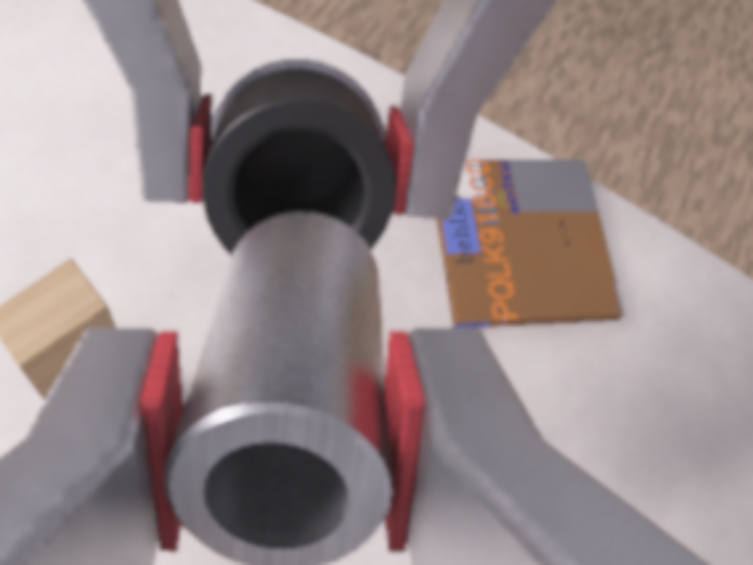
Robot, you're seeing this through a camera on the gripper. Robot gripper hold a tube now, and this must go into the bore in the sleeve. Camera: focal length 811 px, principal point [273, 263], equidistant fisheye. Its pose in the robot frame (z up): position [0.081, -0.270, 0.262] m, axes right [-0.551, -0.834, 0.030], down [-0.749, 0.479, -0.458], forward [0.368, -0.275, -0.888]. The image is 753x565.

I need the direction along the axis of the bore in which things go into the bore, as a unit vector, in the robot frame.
[0.65, -0.46, -0.61]
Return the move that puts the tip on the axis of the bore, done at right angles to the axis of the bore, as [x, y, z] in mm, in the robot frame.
[2.7, -1.3, 3.9]
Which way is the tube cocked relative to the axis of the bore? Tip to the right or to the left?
Right
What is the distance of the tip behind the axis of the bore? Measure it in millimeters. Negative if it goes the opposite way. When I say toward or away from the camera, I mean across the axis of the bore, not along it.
4.9
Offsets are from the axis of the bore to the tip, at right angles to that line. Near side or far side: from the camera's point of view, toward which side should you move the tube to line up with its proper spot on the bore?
Near side
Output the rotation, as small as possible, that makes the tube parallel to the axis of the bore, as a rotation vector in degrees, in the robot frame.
[3, -1, 4]
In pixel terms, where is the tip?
[303, 283]
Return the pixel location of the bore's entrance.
[299, 195]
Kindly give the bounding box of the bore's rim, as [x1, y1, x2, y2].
[233, 131, 364, 254]
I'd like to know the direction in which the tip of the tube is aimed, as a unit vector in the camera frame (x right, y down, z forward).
[0.09, -0.43, 0.90]
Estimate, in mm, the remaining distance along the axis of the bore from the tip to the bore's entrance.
24.8 mm
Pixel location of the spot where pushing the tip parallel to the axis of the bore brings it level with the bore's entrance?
[300, 220]
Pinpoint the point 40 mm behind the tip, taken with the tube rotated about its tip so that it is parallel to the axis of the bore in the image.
[311, 452]
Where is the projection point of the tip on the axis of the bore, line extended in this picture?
[302, 254]
